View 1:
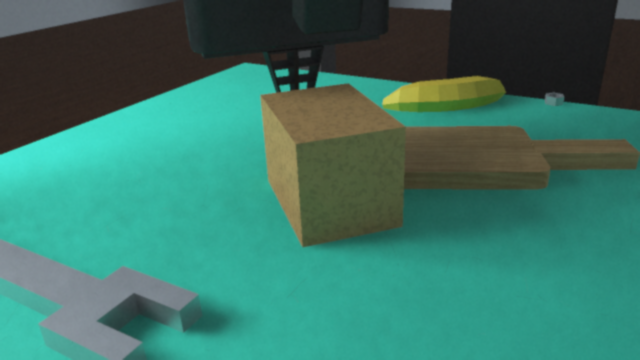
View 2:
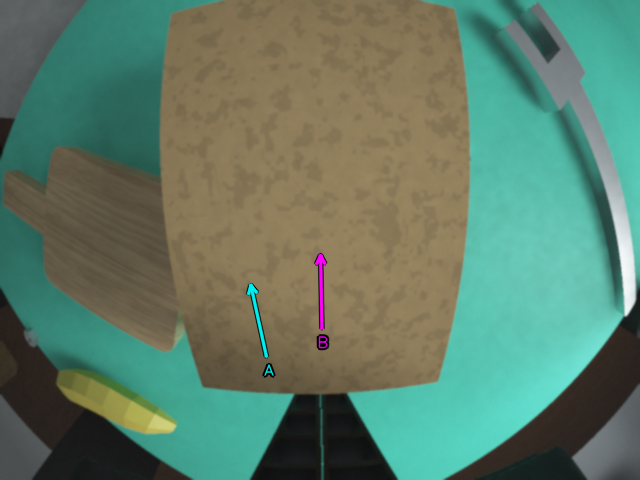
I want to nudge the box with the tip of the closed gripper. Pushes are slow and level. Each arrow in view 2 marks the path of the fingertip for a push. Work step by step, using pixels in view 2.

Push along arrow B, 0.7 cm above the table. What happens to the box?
Center of mass: [316, 194]
Path: [321, 328] to [320, 255]
Looking along the push, its line passes 0.1 cm right of the center of mass.
That leaves almost no lever to turn it.
Answer: It slides along with almost no turn.
